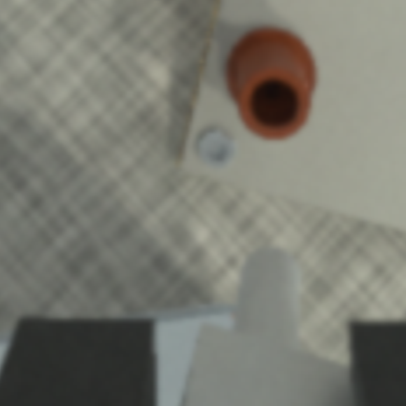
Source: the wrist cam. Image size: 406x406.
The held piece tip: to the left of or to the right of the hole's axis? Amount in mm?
1 mm left
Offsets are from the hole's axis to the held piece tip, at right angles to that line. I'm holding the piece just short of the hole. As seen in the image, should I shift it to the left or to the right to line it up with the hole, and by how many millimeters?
To the right, 1 mm
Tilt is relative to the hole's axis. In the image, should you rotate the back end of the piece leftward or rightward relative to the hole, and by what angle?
Rightward, 3°
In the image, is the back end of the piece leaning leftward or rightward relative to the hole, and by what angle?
Leftward, 3°
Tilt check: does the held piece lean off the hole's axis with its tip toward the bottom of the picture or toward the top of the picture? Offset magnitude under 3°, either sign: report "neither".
neither
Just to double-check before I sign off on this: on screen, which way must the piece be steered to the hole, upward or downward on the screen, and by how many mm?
Upward, 11 mm
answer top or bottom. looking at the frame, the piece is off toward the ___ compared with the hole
bottom
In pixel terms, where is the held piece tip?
(270, 275)
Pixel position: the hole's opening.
(273, 104)
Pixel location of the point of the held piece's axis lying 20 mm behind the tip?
(265, 339)
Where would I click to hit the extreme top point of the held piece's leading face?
(270, 245)
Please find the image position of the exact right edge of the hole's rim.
(298, 104)
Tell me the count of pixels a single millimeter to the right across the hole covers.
6.6
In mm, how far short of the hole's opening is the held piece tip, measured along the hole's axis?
Unclear when looking along the axis: probably 35 to 57 mm. A side view would settle it.
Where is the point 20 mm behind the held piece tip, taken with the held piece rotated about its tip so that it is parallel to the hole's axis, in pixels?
(274, 344)
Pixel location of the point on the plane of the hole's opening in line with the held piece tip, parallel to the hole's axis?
(264, 175)
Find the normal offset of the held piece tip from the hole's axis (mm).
11
